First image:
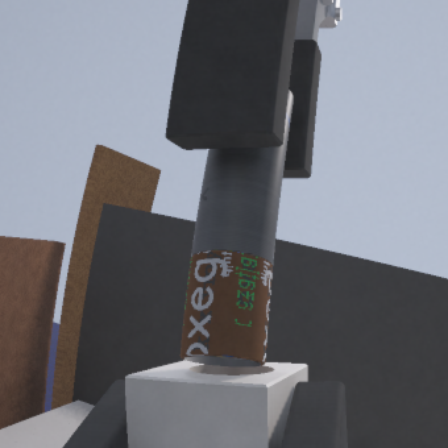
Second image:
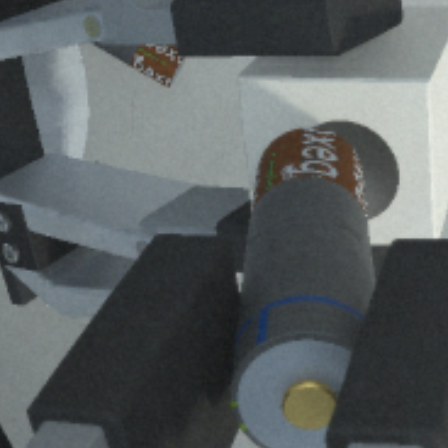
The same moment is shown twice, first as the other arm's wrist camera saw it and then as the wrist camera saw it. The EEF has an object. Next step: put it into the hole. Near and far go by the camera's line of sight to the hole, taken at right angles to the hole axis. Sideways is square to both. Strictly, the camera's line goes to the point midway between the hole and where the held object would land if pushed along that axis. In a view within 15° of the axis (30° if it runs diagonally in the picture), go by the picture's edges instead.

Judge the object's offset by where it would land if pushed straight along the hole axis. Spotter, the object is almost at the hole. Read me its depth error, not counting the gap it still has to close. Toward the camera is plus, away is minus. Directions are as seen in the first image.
+5 mm

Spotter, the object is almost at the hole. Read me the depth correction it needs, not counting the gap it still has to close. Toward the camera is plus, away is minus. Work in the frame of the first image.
-5 mm

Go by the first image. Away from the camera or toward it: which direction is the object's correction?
Away from the camera.

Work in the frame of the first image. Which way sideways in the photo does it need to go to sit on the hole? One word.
right

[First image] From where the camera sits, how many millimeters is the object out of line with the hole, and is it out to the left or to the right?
2 mm, to the left

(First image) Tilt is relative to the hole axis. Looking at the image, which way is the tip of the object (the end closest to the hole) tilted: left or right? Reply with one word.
left

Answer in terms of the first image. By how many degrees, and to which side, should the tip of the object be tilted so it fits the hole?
4° to the right

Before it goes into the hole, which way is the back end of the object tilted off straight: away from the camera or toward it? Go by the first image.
The back end is tilted 13° away from the camera.
